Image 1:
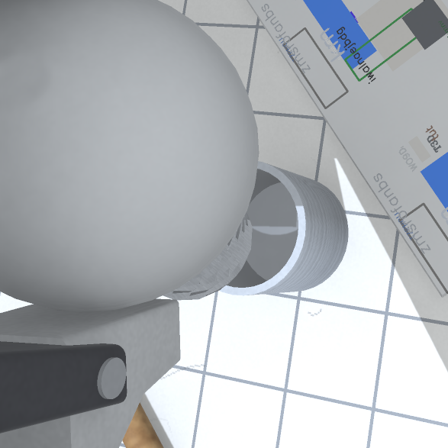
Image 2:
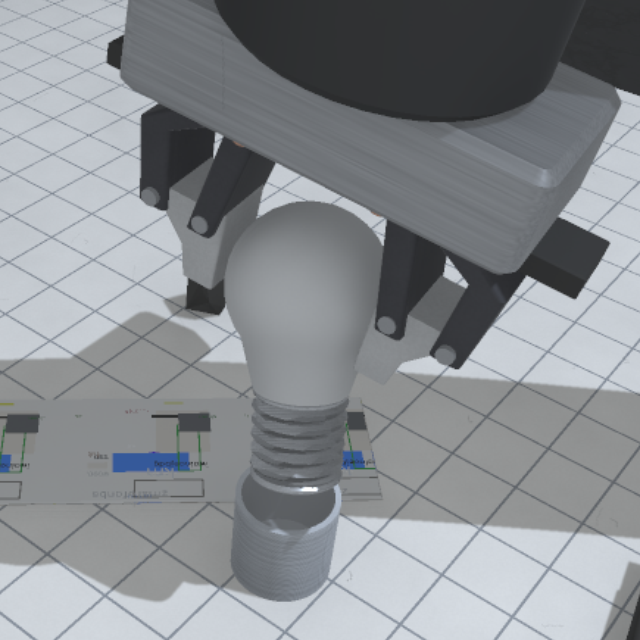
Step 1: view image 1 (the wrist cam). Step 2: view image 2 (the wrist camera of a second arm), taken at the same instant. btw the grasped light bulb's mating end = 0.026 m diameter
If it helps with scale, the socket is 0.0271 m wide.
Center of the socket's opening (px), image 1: (242, 226)
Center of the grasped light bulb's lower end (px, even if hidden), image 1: (191, 238)
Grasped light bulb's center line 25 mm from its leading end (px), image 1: (157, 206)
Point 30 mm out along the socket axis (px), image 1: (167, 217)
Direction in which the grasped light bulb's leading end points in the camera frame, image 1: [-0.01, 0.28, 0.96]
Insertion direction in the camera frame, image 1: [0.28, 0.10, 0.95]
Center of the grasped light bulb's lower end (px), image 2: (295, 474)
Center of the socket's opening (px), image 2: (288, 494)
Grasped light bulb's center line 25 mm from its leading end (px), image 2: (301, 390)
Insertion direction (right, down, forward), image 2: [-0.05, 0.73, 0.68]
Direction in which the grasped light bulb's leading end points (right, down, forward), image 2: [-0.03, 0.92, 0.40]
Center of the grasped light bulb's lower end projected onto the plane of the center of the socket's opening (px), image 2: (291, 508)
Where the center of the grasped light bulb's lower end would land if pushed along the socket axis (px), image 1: (224, 241)

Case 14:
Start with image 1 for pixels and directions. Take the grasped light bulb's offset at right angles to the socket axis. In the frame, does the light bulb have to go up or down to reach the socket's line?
It has to go up in the frame.

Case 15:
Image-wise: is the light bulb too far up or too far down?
Too far down

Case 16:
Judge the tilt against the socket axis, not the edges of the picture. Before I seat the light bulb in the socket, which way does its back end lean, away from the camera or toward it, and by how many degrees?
Toward the camera, by 16 degrees.

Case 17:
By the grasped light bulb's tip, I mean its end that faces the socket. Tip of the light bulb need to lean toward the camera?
Yes

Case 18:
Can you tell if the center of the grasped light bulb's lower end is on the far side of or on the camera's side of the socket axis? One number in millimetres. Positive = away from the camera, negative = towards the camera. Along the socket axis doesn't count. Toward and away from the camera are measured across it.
4.1

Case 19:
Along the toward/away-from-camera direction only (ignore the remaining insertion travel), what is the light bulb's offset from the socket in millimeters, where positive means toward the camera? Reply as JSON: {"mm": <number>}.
{"mm": -4.1}

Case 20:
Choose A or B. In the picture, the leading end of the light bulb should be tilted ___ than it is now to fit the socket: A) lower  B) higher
B

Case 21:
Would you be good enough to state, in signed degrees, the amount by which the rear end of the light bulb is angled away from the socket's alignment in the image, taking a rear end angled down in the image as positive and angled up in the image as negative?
-12°
